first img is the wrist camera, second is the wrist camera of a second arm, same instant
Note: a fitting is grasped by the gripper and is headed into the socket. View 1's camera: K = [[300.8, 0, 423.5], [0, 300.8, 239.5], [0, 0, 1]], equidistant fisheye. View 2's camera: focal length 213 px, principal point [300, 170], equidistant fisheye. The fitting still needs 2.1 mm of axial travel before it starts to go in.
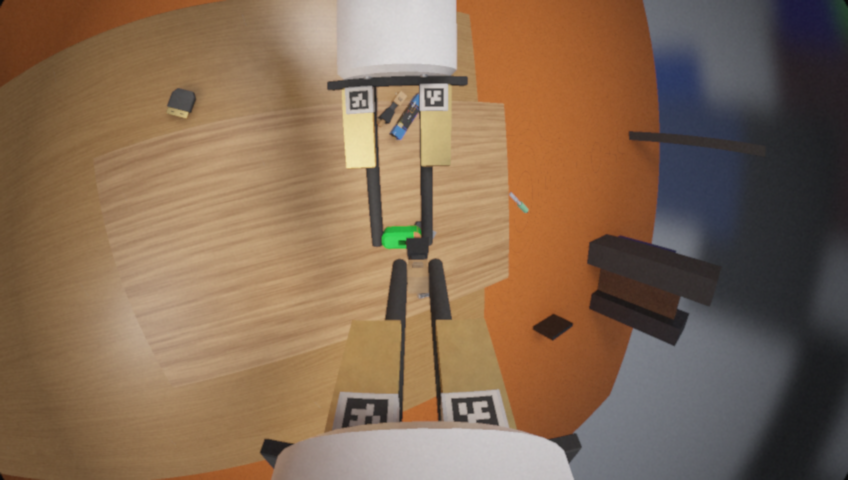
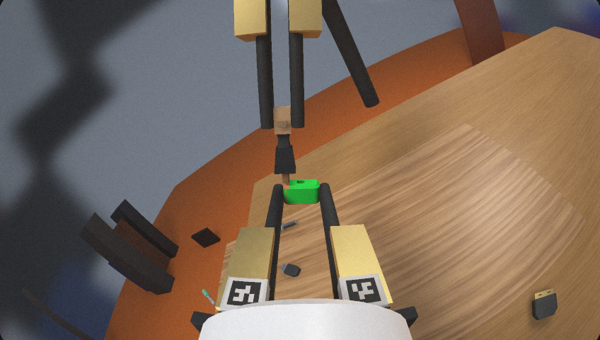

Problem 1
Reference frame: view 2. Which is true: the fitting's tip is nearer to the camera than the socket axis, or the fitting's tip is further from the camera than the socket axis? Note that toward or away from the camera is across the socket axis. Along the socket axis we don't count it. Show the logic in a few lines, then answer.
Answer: View 2: tip at [286, 182], socket at [300, 181]
View 1: tip at [417, 238], socket at [401, 242]
Let g be the gap along the axis, d the offset away from view 2's camera, and s the offset to the right in view 2
s ≈ -11.1 mm
In view 2 it looks 0.0 mm out along the axis: 0.87 g + 0.49 d + 0.02 s = 0.0
In view 1 it looks -3.8 mm out along the axis: 0.41 g + 0.9 d + 0.16 s = -3.8
Solving: g = 2.0 mm, d = -3.2 mm
Answer: nearer

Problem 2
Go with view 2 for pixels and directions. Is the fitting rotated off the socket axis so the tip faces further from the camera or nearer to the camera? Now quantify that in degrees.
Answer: 4° nearer
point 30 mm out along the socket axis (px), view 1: [399, 262]
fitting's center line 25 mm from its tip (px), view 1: [417, 257]
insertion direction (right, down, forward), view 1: [-0.02, -0.40, 0.92]
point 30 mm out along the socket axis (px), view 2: [299, 144]
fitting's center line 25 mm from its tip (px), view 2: [284, 149]
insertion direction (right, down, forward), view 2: [0.02, 0.90, 0.44]
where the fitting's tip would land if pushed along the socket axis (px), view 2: [286, 184]
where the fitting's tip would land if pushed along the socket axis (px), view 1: [417, 237]
